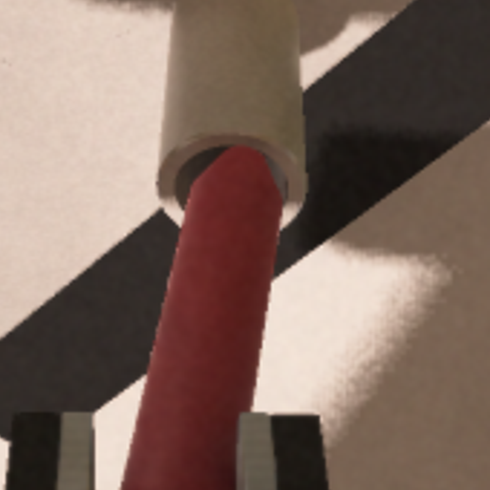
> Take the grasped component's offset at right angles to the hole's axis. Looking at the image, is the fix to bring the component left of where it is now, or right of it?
The fix is to bring it left.
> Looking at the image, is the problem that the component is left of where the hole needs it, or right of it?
It's right of it.
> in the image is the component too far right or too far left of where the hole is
too far right
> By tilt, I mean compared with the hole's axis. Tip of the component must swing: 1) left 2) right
1
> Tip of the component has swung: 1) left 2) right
2
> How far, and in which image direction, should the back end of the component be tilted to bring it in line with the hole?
7° to the right
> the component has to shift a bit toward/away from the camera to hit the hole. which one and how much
away, 4 mm
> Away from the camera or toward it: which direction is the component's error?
Toward the camera.
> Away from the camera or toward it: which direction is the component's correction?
Away from the camera.
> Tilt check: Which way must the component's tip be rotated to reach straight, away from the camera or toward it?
The tip must be rotated 2° away from the camera.
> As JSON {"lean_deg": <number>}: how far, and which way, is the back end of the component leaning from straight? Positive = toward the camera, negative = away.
{"lean_deg": -2}
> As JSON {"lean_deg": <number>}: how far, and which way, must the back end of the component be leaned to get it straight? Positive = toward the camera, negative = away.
{"lean_deg": 2}
